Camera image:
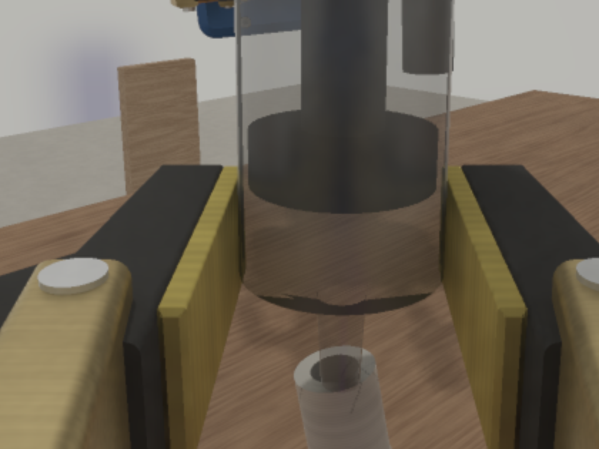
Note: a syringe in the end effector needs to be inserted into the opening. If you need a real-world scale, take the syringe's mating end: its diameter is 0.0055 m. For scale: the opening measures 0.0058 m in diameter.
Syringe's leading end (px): [340, 381]
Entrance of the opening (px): [334, 368]
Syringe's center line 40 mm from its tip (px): [344, 23]
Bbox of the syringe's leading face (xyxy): [320, 371, 359, 392]
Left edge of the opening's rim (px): [310, 373]
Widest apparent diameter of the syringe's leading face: 39 px
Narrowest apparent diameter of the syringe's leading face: 21 px
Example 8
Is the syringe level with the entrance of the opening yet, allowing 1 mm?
Yes
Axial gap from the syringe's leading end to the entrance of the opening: 0.5 mm
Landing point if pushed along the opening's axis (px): [340, 385]
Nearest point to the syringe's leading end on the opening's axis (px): [334, 364]
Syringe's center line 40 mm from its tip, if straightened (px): [275, 29]
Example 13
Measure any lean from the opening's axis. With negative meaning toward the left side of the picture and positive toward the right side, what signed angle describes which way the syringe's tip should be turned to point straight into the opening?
+10°
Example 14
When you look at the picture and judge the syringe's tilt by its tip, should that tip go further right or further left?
The tip should go further right.
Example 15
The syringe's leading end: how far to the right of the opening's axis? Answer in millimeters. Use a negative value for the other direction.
0.3
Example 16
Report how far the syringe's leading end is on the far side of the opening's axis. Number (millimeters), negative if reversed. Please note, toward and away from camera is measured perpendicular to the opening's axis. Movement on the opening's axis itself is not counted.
-3.8
